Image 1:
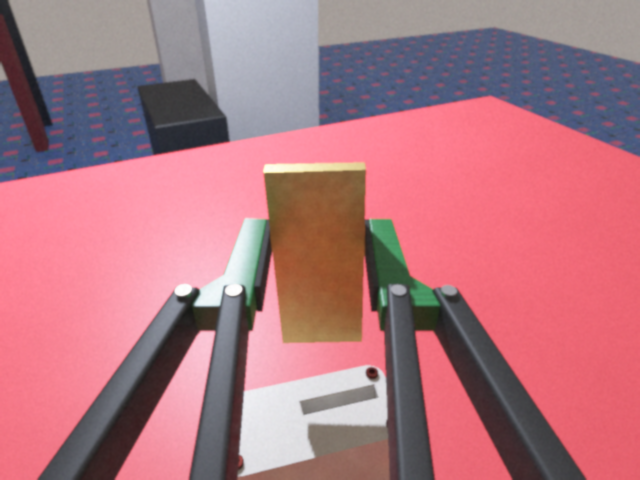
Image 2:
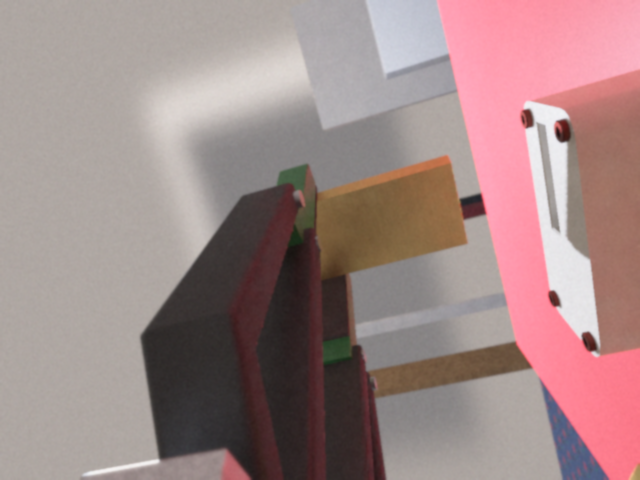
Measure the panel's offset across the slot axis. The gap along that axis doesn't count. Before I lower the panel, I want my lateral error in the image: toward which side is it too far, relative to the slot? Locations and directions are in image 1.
The left.
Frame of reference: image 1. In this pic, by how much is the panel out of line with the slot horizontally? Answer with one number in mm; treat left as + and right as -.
+8 mm
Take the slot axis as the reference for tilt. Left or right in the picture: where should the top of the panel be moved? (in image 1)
Right
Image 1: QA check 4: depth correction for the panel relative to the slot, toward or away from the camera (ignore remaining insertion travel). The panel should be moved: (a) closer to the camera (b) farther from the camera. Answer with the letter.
a
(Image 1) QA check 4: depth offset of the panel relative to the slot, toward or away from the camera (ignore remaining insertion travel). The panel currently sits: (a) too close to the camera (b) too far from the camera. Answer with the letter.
b
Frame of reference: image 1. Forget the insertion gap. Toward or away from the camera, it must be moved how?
Toward the camera
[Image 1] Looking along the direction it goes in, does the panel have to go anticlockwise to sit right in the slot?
Yes
